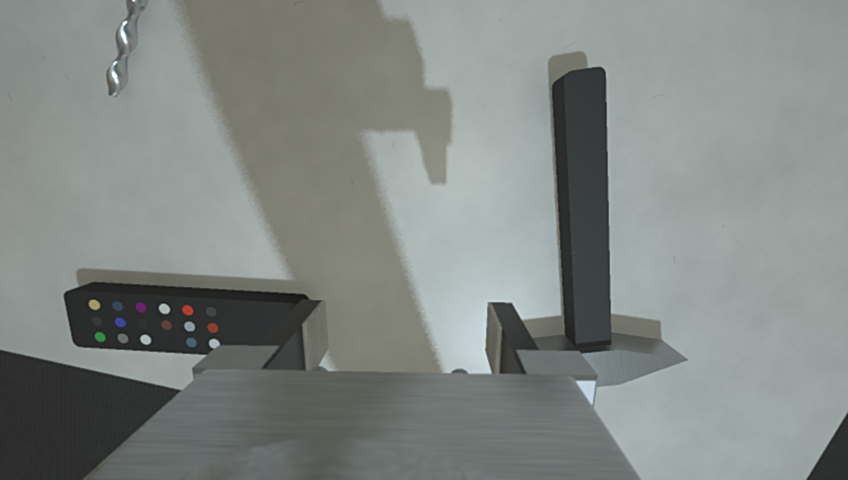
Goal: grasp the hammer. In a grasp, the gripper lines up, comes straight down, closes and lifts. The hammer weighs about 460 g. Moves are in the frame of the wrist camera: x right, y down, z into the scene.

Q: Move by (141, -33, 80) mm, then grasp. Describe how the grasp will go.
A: A finger hits the hammer on the way in.

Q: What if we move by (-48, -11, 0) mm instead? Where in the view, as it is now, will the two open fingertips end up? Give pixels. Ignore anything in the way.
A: (211, 298) and (368, 300)

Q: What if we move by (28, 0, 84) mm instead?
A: (407, 292) and (505, 293)

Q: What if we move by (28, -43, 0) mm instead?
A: (394, 218) and (554, 219)

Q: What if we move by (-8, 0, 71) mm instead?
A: (347, 295) and (452, 296)
